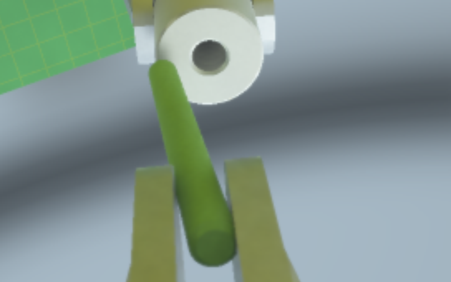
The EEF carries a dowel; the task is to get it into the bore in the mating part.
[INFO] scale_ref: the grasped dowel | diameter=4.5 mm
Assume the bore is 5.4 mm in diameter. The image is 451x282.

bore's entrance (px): [209, 57]
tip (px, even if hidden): [162, 72]
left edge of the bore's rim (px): [192, 59]
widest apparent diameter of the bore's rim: 35 px
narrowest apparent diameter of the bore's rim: 31 px
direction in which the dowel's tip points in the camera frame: [-0.07, -0.35, 0.94]
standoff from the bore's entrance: 1.0 mm
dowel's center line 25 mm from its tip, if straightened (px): [166, 158]
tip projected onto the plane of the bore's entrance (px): [162, 70]

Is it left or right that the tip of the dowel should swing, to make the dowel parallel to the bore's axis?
right

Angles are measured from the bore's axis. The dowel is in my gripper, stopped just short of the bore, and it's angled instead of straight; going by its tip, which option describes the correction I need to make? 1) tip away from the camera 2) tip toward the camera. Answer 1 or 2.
2

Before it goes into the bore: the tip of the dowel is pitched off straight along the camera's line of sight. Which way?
Away from the lens

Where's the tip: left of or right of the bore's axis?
left

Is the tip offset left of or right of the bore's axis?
left

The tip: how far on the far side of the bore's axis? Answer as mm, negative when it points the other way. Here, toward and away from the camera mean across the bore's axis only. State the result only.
1.4

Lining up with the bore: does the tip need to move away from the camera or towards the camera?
towards
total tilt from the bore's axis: 14 degrees
